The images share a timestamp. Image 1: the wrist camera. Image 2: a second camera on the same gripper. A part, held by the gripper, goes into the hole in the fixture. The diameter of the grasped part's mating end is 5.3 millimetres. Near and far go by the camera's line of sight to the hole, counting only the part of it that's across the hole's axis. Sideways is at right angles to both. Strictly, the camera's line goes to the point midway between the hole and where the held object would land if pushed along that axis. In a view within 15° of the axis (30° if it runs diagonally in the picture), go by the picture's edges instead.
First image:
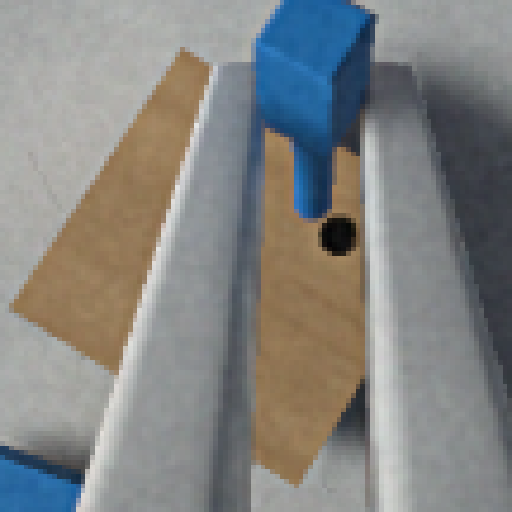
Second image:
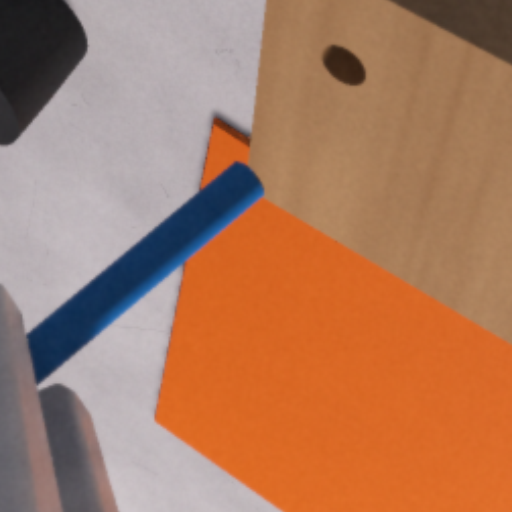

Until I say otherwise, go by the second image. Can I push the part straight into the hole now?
Not yet. Tilt the part's back end 9.9° to the right and 11.8° nearer to the camera, pivoting on its tip. Shift the part 6.2 mm nearer to the camera. Then slide it straight in.

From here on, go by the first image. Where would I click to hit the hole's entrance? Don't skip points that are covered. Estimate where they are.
x=339, y=235

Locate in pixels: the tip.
x=313, y=203

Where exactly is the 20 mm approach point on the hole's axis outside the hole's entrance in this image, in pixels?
x=341, y=237

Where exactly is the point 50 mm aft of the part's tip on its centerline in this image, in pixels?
x=314, y=77

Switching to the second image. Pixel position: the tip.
x=250, y=177

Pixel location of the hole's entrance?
x=343, y=65

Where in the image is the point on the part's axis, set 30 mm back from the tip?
x=58, y=337

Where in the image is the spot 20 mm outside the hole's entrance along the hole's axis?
x=252, y=175

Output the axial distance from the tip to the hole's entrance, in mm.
16.7 mm

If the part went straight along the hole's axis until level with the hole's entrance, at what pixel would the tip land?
x=324, y=88

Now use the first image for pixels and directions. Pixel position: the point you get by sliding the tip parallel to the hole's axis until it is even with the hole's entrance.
x=313, y=204

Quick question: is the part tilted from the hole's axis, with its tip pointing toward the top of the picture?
no

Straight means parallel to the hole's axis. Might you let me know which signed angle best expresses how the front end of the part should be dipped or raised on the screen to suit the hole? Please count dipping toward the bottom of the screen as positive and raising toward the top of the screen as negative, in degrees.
-15.4°
